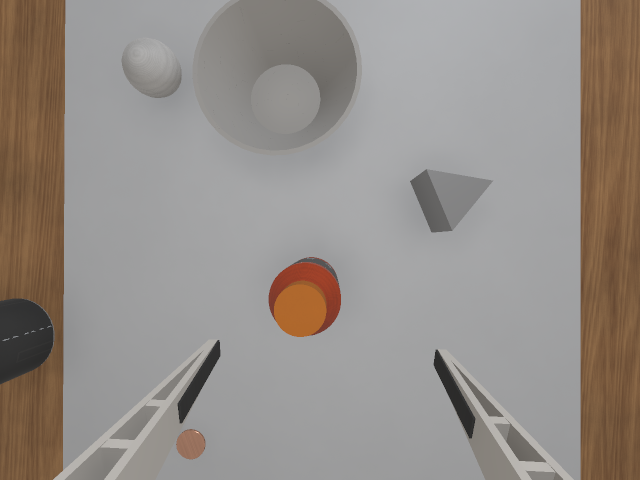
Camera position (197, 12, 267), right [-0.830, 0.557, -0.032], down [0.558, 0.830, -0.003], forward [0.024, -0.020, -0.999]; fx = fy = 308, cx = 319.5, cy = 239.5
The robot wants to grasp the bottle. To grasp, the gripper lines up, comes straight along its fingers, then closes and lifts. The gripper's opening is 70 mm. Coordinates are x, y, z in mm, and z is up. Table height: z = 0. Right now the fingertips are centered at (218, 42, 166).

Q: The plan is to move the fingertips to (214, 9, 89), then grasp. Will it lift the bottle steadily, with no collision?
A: No.
